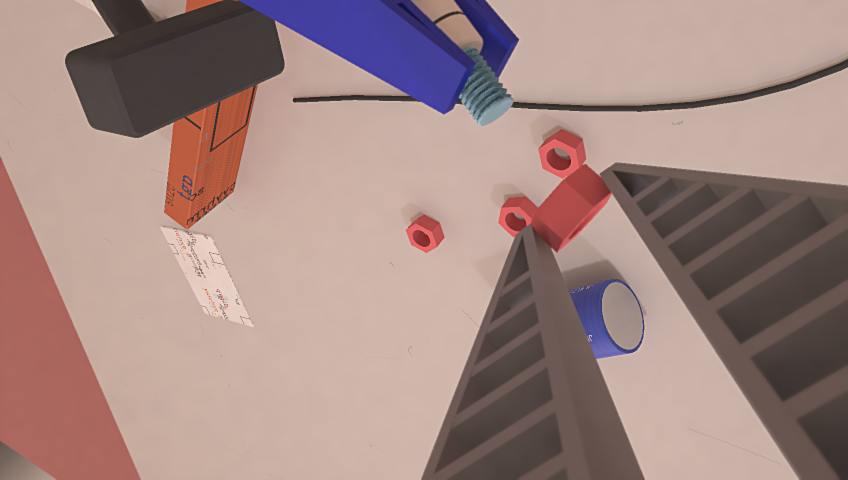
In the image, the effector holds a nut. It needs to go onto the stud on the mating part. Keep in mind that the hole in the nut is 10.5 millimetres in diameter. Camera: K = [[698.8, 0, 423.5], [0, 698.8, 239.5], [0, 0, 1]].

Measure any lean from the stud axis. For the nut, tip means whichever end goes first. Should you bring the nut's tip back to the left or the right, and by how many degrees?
The right, 12°
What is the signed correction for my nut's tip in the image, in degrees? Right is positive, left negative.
12°
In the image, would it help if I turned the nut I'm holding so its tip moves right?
Yes
